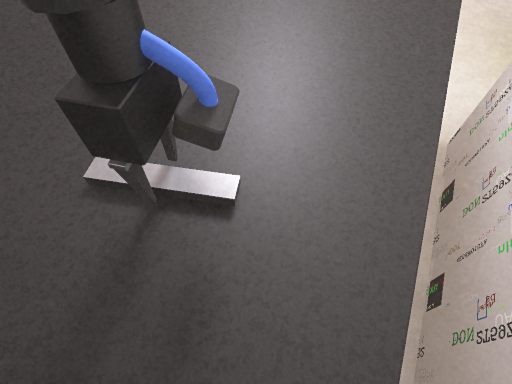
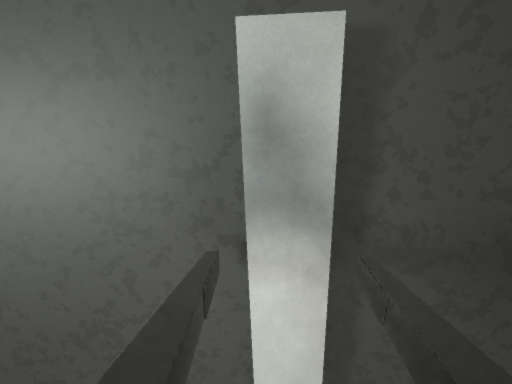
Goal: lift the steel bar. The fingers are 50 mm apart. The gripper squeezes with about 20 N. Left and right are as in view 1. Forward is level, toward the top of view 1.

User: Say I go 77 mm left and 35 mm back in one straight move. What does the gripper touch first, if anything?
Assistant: The steel bar
